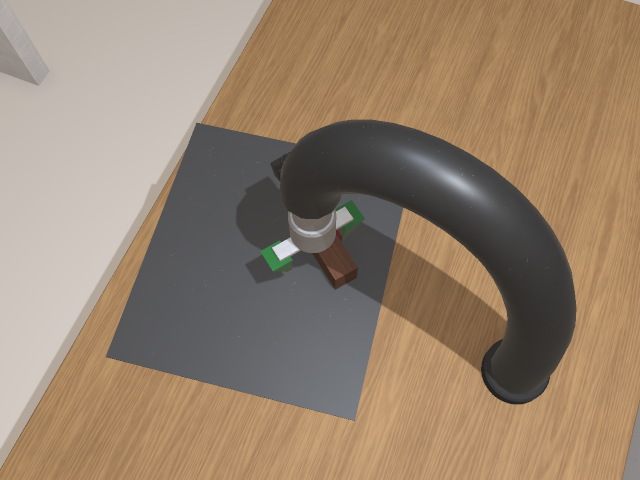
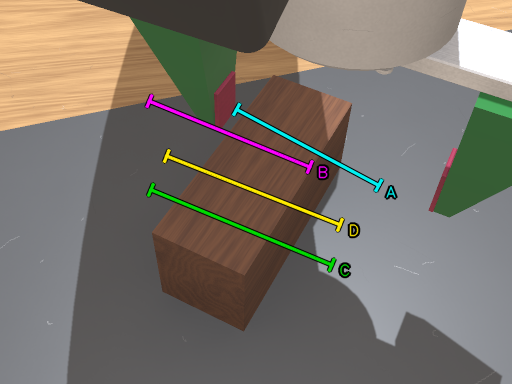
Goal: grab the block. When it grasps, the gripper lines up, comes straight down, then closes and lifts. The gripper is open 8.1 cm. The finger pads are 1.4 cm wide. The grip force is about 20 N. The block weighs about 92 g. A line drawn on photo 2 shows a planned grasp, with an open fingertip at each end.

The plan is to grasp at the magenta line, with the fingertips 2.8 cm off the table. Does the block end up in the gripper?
No
